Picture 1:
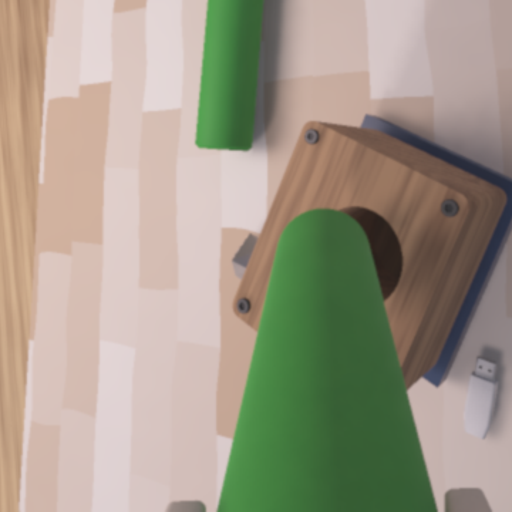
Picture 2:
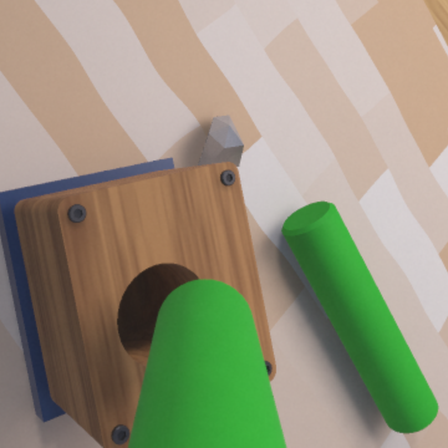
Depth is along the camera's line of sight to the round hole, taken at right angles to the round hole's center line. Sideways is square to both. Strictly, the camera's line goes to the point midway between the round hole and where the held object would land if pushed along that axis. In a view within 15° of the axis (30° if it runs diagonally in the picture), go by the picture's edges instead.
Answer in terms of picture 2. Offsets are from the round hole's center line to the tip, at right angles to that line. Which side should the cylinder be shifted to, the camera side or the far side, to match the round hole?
The camera side, 5 mm.
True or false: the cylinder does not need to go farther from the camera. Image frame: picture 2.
True
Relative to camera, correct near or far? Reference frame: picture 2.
Near
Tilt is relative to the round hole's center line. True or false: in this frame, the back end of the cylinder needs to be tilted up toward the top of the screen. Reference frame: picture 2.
True
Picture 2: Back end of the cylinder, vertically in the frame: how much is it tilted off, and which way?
18°, down
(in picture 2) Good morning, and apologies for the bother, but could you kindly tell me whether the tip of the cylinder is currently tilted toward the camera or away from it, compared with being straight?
Away
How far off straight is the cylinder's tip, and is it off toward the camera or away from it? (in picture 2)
26°, away from the camera
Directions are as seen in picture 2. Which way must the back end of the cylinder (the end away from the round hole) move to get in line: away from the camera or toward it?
Away from the camera
